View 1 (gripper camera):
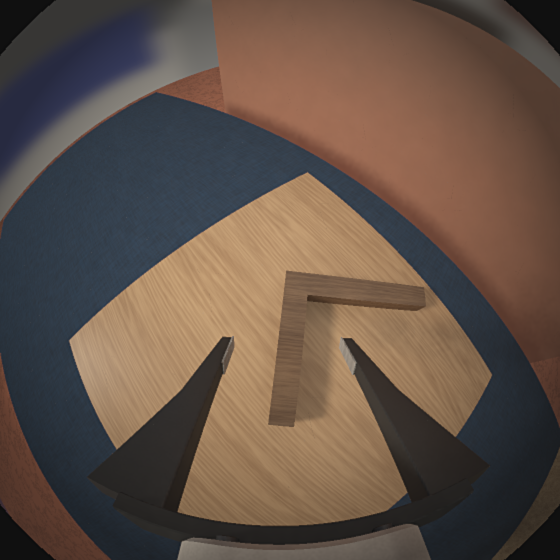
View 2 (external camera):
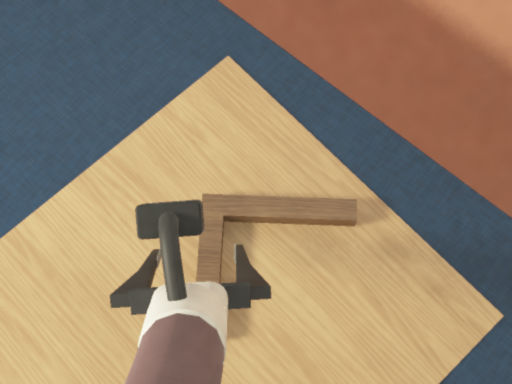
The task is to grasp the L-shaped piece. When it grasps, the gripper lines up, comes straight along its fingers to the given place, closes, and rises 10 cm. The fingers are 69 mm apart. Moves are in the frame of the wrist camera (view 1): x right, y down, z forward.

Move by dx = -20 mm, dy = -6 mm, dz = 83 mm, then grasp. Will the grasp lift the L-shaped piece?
No.

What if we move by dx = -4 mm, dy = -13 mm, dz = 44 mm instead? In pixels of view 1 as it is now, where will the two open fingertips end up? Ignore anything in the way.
(239, 311) and (321, 313)

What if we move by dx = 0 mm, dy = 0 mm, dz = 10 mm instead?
(237, 337) and (336, 338)
